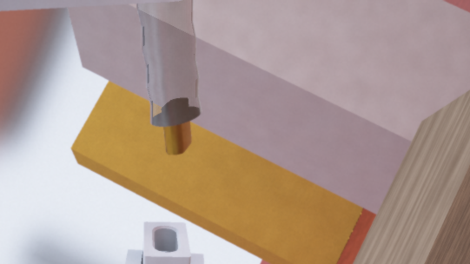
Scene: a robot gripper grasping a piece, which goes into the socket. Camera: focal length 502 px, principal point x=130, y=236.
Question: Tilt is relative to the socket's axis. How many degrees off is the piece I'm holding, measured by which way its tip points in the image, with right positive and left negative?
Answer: 9°
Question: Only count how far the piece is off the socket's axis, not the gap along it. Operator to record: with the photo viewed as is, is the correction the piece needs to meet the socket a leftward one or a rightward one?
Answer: Leftward
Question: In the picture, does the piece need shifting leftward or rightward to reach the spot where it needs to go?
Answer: It needs shifting leftward.
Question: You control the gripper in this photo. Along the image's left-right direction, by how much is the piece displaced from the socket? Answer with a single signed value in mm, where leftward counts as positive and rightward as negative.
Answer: -2 mm
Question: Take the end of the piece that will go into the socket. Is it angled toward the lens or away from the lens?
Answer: Toward the lens
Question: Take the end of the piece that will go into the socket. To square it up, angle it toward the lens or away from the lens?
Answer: Away from the lens
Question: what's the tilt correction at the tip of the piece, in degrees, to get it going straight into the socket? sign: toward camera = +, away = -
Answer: -2°
